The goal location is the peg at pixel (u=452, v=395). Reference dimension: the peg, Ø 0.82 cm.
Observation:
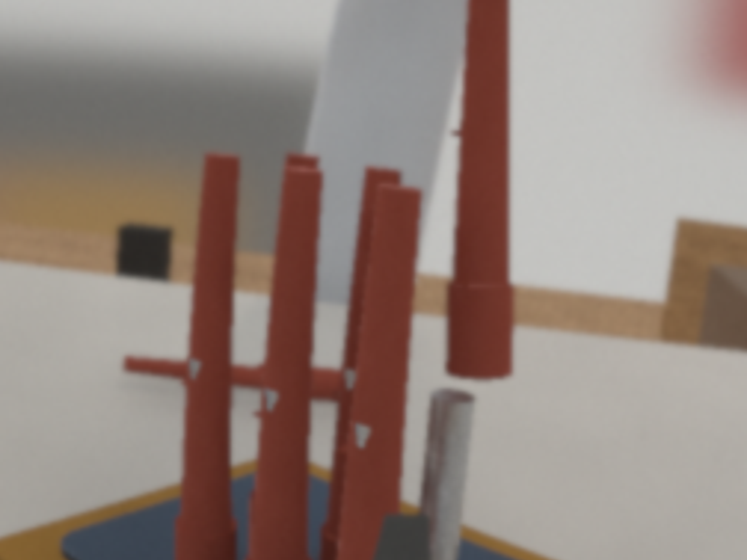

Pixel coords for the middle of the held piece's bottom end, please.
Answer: (478, 374)
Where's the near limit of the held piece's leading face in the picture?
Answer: (478, 380)
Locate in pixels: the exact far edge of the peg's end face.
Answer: (454, 389)
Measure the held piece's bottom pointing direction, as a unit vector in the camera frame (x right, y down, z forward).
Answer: [-0.03, 0.99, 0.10]
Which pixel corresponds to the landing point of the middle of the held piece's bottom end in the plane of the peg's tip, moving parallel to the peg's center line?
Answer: (478, 379)
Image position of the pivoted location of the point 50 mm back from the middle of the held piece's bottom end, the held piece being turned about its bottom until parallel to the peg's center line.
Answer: (510, 113)
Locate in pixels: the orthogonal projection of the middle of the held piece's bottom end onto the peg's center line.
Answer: (453, 389)
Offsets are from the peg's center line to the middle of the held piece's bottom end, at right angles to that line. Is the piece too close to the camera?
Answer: No.
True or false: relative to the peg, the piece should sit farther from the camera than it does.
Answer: False
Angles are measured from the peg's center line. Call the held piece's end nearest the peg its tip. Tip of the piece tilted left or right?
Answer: Right
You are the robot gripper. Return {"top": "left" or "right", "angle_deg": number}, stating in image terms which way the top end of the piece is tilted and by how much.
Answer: {"top": "left", "angle_deg": 5.3}
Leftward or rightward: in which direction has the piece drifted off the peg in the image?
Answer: Rightward
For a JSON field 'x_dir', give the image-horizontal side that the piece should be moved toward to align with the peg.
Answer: left
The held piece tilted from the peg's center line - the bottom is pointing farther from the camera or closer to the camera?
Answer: Closer
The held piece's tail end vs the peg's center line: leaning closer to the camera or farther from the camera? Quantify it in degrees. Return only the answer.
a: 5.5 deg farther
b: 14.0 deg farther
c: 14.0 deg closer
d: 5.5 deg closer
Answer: a
